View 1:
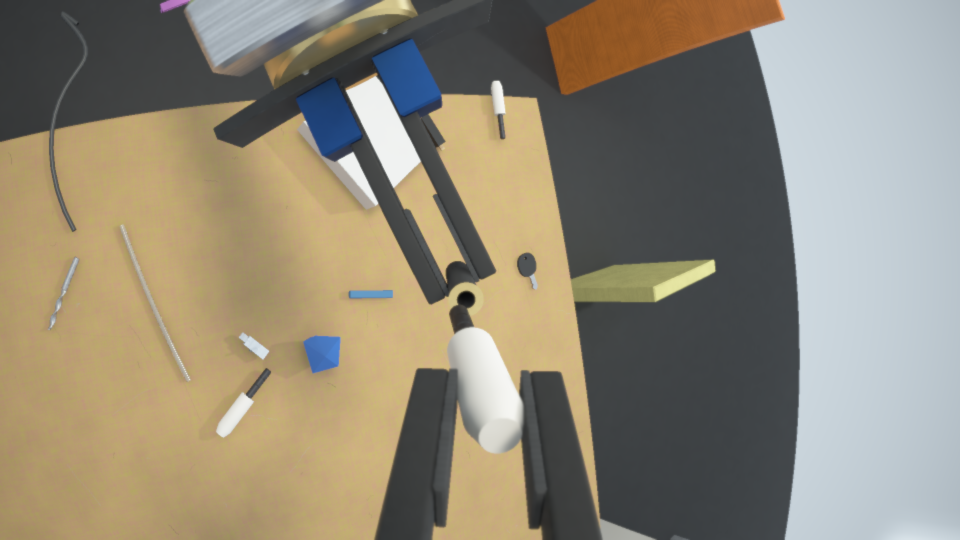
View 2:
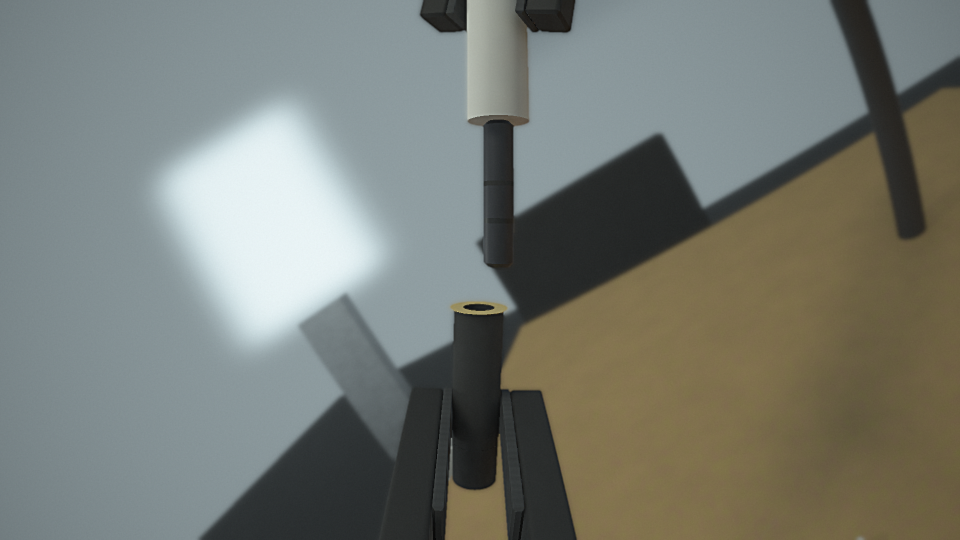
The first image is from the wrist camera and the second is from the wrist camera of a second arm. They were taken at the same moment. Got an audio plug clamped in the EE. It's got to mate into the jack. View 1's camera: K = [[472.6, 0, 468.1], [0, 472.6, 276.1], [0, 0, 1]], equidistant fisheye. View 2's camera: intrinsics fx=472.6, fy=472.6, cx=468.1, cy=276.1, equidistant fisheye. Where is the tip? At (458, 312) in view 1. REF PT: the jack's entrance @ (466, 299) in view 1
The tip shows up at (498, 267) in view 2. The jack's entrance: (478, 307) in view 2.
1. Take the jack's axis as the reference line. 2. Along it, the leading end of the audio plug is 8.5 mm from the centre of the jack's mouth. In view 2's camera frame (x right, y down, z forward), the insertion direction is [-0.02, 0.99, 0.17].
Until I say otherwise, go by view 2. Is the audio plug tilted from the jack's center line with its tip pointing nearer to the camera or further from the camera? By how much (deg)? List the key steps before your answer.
If it were straight, the audio plug would be seen about 82° from end-on
It's seen about 84° from end-on
Its rear end leans 84 - 82 = 2° further from the camera, so its tip points nearer to the camera
Answer: Nearer, 2°
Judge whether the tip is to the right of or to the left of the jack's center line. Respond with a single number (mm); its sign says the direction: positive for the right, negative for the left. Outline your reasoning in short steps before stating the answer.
Tip at (498, 267), jack at (478, 307)
Gap along the axis ≈ 8.5 mm
Pushed straight in, it lands at (497, 307)
Its miss has a component of 18.4 px to the right
Scale that way ≈ 4.81 px/mm
Offset = 18.4 / 4.81 = 3.8 mm
Answer: +3.8
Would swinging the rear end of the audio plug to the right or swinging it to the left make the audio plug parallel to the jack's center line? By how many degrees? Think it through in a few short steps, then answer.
Tip at (498, 267)
50 mm back along its center line: (497, 32)
If it were straight, that would be at (502, 28)
The difference has a component of 5.4 px to the left
At about 4.78 px/mm, that's 5.4 / 4.78 = 1.1 mm
Its rear end leans asin(1.1 / 50) = 1° that way, so its tip points to the right
Answer: Right, 1°
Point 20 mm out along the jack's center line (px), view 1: (472, 317)
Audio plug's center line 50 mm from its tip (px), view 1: (482, 384)
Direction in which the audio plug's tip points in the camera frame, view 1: [-0.13, -0.26, 0.96]
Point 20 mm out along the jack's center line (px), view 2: (481, 210)
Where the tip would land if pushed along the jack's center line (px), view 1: (456, 305)
